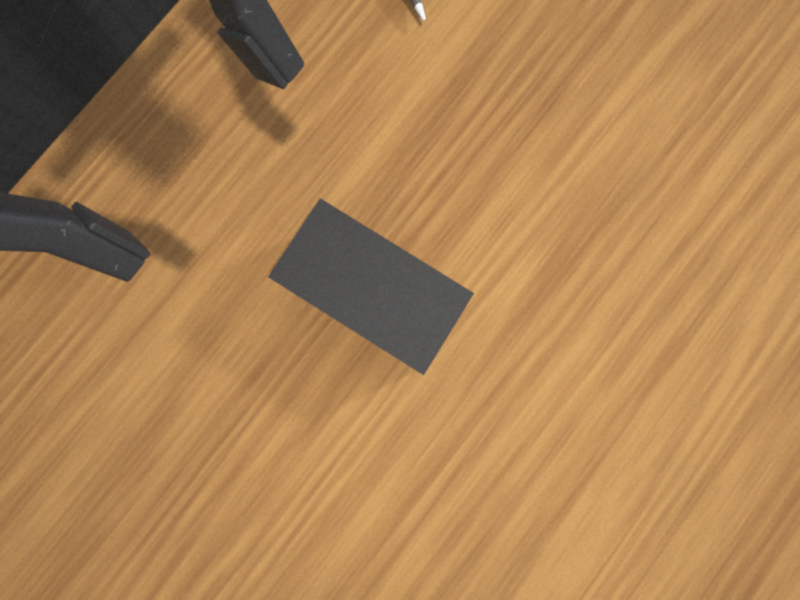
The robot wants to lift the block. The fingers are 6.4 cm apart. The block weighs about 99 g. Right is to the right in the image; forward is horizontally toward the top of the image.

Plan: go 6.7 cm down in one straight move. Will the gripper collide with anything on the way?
No
